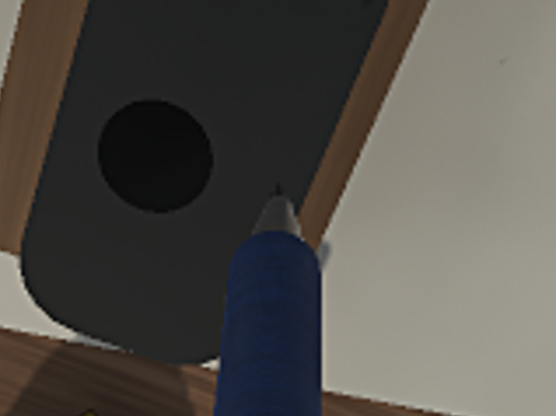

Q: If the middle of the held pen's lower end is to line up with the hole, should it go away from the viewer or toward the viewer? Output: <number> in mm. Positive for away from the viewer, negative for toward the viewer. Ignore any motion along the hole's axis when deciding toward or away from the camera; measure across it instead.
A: 4
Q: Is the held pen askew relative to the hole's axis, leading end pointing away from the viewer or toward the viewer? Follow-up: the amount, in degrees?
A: 0°
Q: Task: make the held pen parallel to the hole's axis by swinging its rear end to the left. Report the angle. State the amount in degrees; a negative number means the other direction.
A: 0
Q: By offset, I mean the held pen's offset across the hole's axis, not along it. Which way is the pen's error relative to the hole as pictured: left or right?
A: Right
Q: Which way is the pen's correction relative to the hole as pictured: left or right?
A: Left
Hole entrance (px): [155, 157]
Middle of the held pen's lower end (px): [279, 187]
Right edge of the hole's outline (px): [212, 168]
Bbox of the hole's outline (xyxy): [98, 99, 212, 212]
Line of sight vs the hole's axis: 23°
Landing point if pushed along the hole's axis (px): [281, 153]
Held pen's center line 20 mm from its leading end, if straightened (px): [275, 263]
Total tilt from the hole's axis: 0°
